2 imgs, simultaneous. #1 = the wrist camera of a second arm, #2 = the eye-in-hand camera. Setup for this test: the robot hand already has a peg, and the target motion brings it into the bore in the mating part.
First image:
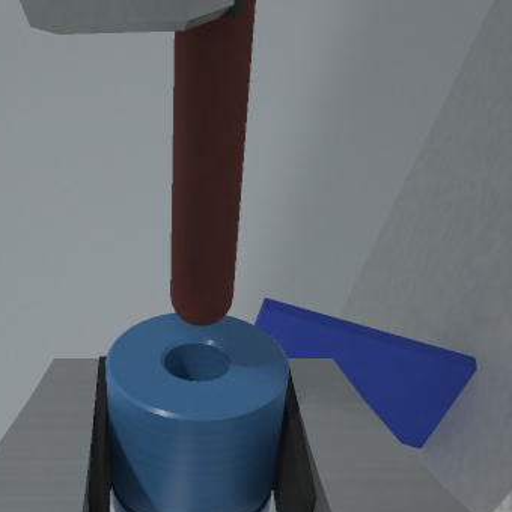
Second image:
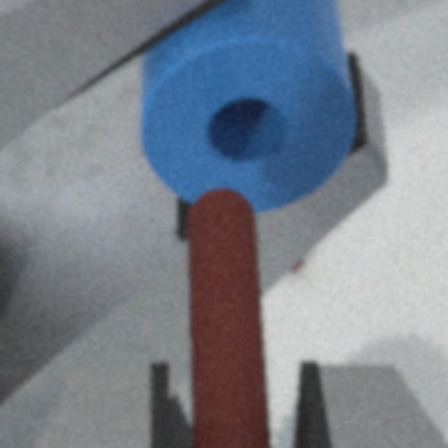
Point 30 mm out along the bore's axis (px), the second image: (264, 353)
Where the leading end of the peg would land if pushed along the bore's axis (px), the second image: (218, 150)
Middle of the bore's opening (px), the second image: (247, 133)
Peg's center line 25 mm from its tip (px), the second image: (229, 392)

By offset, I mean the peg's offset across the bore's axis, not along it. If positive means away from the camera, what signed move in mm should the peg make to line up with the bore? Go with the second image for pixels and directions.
-1.8 mm
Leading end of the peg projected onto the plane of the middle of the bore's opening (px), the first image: (197, 377)
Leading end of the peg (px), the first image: (200, 320)
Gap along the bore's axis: 7.7 mm
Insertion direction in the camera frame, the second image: [-0.01, -0.79, 0.61]
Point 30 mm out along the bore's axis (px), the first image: (209, 97)
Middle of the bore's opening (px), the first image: (197, 358)
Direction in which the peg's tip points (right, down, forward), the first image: [0.00, 0.77, 0.64]
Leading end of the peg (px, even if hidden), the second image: (220, 200)

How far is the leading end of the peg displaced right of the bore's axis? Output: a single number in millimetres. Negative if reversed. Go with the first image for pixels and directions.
0.2
